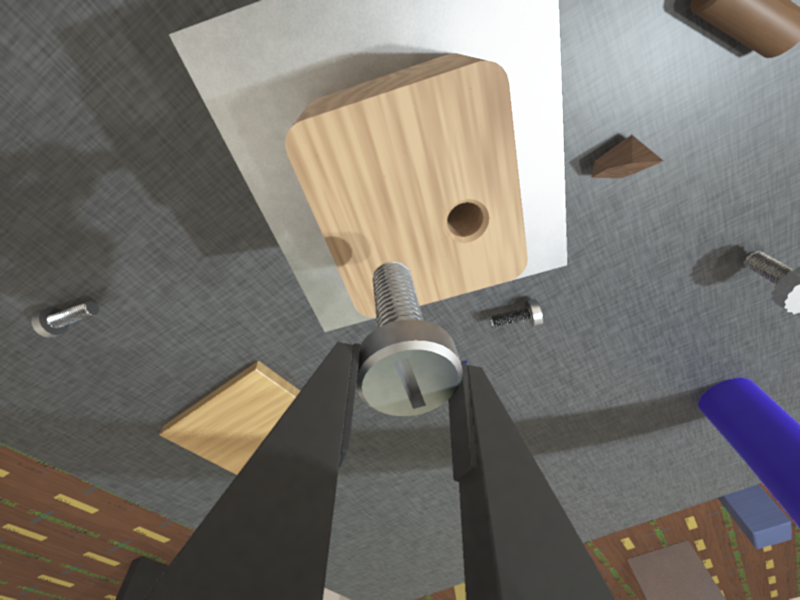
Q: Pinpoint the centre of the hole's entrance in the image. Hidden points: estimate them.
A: (466, 221)
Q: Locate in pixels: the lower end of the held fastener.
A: (391, 277)
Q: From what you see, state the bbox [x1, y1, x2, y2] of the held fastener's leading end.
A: [372, 260, 410, 293]
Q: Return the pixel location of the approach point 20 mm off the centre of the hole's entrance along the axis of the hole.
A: (481, 249)
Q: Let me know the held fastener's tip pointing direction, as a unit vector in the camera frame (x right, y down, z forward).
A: [-0.11, -0.58, 0.80]
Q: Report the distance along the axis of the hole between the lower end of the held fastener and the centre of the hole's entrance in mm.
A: 19.2 mm
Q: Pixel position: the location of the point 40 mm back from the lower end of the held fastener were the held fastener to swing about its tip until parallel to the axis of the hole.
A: (403, 375)
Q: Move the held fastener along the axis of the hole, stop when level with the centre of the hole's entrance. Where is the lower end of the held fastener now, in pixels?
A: (388, 248)
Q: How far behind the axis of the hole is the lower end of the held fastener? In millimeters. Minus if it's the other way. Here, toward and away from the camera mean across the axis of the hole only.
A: 0.2
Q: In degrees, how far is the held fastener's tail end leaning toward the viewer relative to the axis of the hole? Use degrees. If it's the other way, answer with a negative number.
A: -2
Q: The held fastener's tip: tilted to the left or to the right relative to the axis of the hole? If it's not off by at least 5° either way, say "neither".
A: neither
